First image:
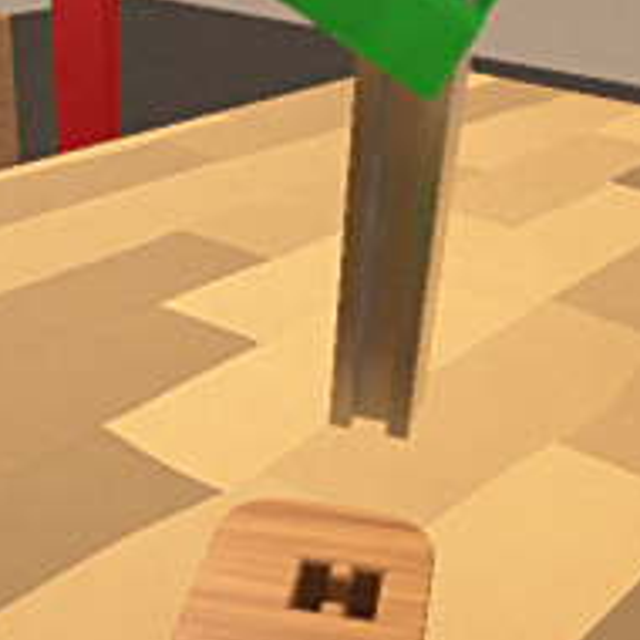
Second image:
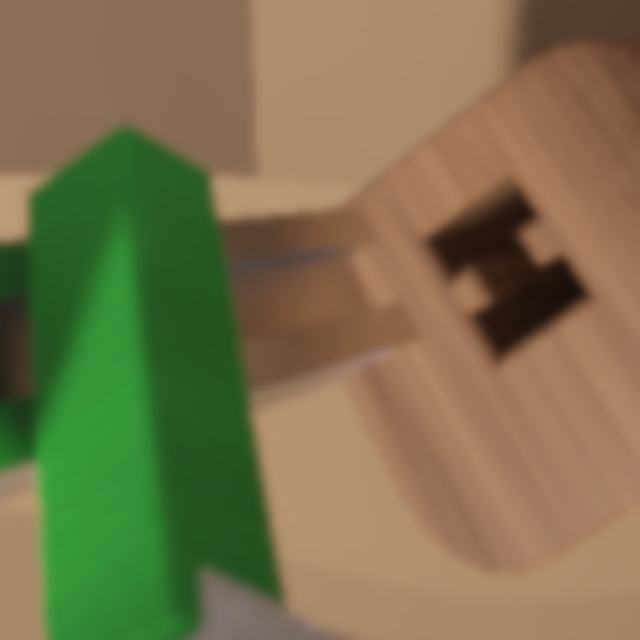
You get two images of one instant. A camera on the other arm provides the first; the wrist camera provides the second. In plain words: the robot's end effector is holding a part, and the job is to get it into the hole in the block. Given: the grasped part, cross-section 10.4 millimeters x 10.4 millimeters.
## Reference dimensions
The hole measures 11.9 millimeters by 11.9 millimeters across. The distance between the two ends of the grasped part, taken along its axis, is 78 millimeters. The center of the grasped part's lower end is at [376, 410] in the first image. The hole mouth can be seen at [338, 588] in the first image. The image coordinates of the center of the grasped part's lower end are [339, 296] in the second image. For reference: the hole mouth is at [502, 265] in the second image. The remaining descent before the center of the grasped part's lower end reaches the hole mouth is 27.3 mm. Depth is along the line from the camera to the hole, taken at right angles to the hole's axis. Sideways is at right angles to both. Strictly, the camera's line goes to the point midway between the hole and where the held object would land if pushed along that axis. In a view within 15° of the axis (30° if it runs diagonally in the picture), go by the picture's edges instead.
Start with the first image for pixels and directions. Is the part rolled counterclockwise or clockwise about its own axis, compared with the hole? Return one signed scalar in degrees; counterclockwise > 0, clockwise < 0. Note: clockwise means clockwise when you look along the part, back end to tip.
-6.6

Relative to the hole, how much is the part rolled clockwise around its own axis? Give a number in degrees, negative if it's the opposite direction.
6.6

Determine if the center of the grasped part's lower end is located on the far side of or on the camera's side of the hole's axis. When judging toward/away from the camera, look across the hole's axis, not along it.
Far side

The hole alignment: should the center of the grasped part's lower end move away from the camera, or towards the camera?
Towards

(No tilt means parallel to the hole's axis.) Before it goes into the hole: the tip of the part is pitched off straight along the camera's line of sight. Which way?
Away from the lens

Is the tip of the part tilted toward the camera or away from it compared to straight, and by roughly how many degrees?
Away from the camera, 6.0°

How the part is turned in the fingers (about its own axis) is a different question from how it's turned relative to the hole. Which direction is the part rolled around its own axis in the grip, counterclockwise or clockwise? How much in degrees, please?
Clockwise, 3.2°
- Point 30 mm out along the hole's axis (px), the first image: [357, 401]
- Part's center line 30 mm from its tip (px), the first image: [400, 194]
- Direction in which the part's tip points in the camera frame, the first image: [0.00, 0.78, 0.63]
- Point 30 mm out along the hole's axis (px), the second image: [368, 310]
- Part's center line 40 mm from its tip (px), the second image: [101, 349]
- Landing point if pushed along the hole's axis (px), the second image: [464, 257]
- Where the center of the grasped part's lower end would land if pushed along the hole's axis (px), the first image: [357, 578]
